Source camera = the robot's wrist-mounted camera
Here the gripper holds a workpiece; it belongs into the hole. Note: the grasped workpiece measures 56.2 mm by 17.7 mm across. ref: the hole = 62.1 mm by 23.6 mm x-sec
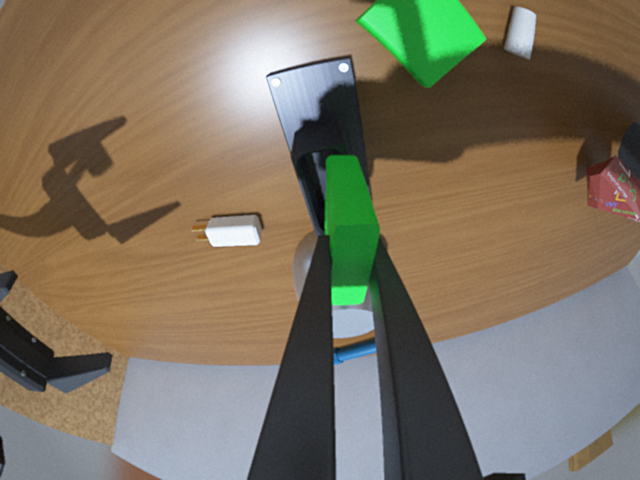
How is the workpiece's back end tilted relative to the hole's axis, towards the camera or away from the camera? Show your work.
If it were straight, the workpiece would be seen about 38° from end-on
It's seen about 35° from end-on
Its back end leans 38 - 35 = 3° towards the camera, so its leading end points away from the camera
Answer: towards
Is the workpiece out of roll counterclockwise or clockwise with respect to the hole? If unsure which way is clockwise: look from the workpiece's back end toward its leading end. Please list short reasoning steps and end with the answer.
Across its leading end, its midline runs from [325, 197] to [354, 196]
Matched to the hole, that would run from [325, 199] to [354, 194]
So it's rolled about 12° clockwise
Answer: clockwise
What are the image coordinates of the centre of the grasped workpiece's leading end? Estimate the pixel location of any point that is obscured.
[340, 197]
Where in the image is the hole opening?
[329, 197]
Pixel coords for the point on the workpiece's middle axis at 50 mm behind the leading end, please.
[349, 258]
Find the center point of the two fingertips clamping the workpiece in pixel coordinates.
[347, 242]
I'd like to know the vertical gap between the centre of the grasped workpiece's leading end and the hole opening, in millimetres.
1.4 mm
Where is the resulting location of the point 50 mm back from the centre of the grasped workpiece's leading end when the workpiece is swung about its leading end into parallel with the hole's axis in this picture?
[348, 261]
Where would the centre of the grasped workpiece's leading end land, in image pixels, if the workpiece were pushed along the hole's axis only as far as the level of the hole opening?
[339, 195]
